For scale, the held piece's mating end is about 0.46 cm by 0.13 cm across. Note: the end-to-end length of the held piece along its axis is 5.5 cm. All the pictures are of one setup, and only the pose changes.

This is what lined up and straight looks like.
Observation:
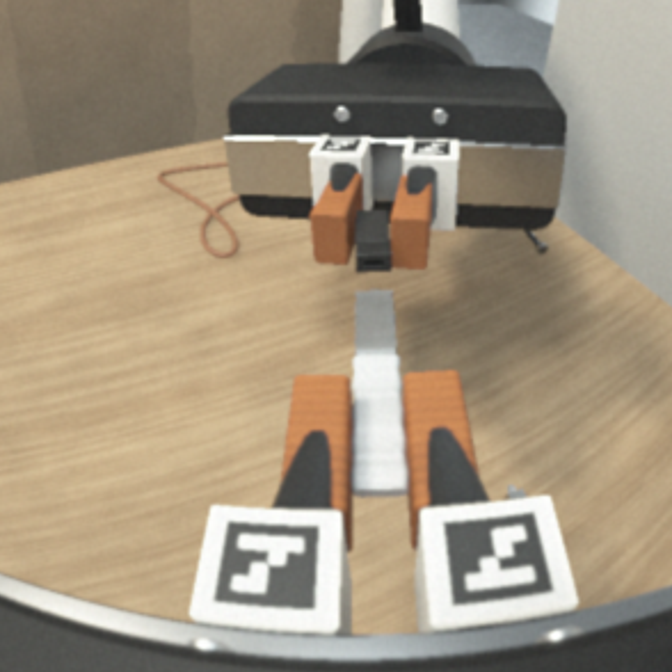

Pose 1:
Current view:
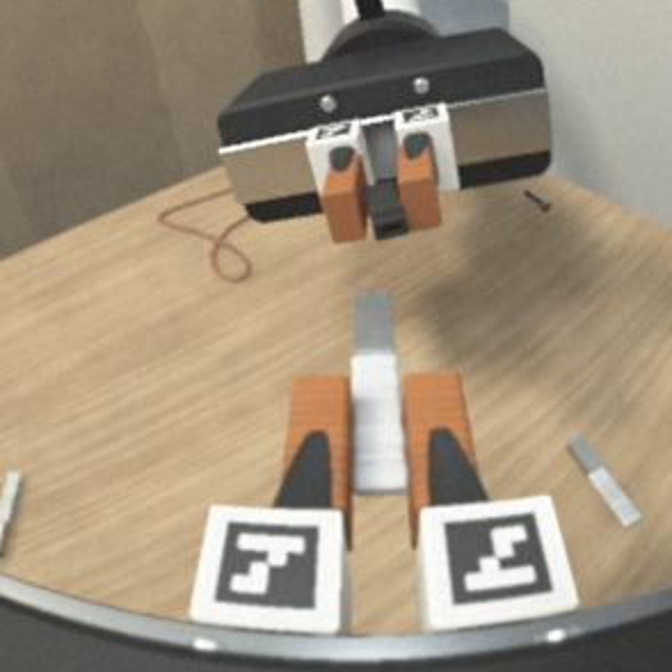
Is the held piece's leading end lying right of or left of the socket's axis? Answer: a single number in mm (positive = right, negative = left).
-8.5

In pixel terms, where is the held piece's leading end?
(371, 291)

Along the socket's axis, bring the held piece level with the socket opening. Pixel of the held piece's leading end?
(364, 254)

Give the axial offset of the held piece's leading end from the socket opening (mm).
17.5

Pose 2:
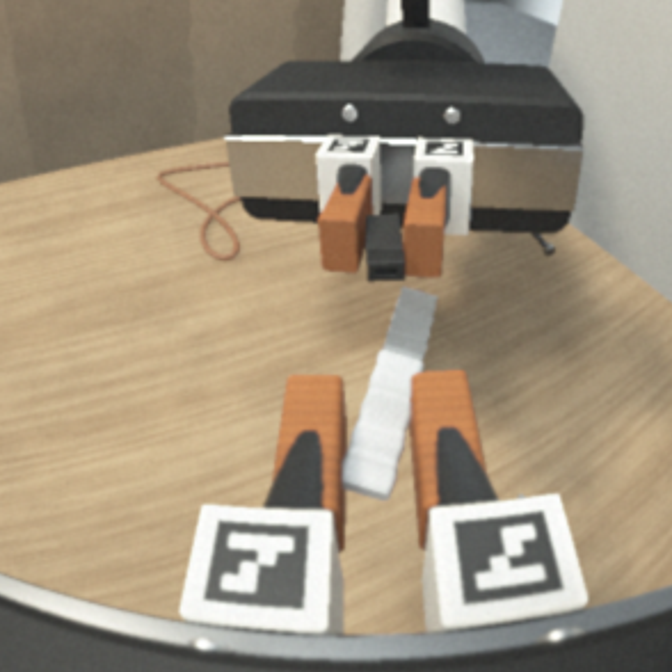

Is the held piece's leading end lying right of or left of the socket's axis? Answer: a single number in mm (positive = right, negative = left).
7.5

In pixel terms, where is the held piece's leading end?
(419, 290)

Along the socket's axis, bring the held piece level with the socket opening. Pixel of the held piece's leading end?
(417, 279)

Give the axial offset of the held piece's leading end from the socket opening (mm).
4.6

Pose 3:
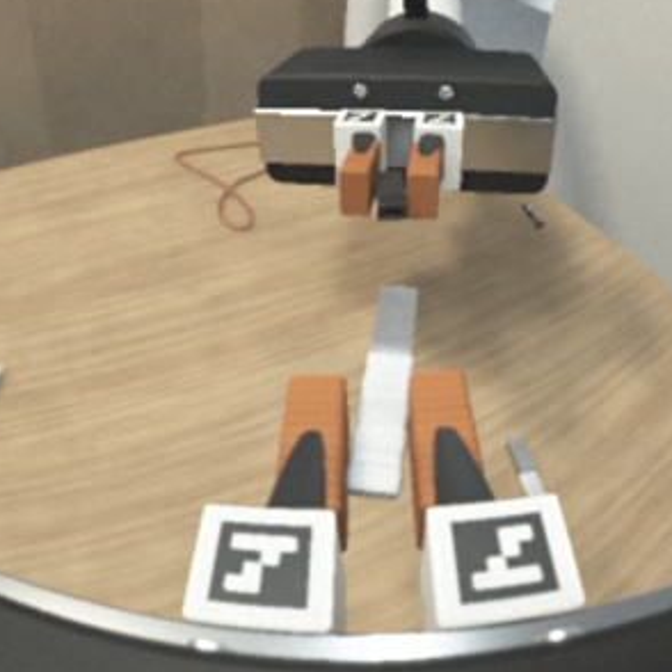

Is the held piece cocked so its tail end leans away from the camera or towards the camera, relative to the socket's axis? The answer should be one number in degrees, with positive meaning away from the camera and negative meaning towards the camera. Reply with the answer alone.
0.1

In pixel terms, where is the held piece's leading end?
(400, 286)

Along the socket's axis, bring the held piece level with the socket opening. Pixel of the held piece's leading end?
(392, 206)

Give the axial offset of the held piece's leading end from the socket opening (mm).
39.6

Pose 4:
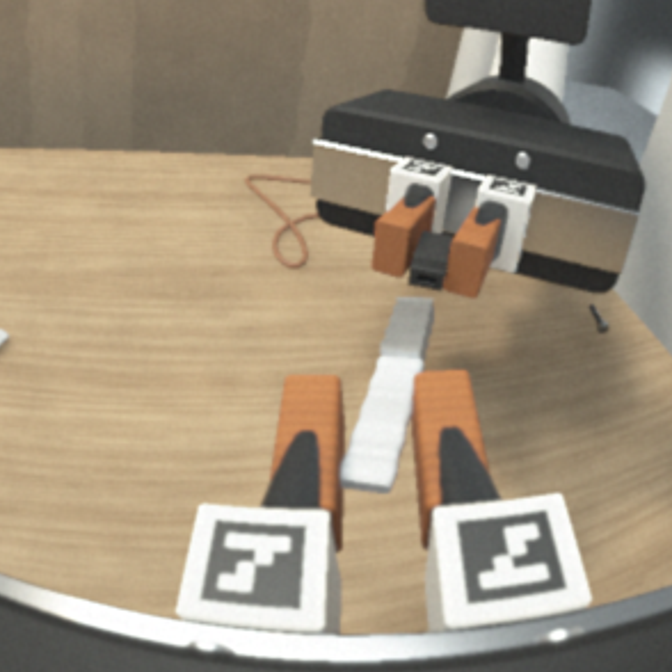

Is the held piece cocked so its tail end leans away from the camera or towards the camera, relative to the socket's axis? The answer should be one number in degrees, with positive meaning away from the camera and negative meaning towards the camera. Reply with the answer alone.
3.2

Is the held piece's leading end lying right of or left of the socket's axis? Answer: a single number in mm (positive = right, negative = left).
-0.5

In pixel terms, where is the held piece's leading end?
(418, 298)

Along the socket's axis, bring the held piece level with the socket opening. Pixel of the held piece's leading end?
(425, 275)

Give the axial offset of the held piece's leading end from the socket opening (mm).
11.9

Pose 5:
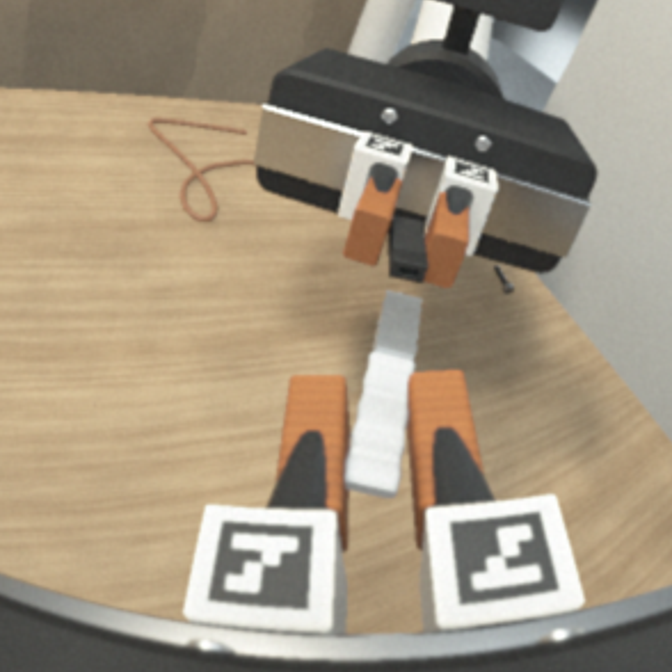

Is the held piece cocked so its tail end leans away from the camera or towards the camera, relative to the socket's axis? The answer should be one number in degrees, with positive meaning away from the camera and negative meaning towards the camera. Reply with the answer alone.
-2.0

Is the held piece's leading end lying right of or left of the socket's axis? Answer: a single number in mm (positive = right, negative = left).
-1.8

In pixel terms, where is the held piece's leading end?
(402, 294)

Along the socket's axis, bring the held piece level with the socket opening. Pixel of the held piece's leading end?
(401, 269)

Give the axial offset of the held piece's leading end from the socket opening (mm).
10.5

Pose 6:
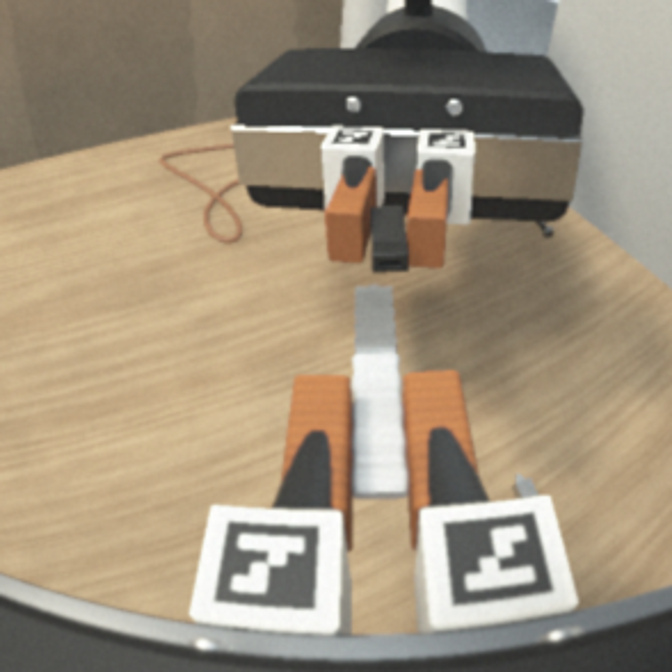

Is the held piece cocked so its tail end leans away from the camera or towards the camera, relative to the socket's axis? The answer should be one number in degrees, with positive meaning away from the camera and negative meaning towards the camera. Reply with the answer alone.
-0.3

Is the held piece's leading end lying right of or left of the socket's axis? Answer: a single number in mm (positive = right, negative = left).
-4.4

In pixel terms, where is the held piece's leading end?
(373, 285)

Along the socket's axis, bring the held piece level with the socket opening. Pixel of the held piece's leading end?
(373, 263)

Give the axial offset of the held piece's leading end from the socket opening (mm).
8.6
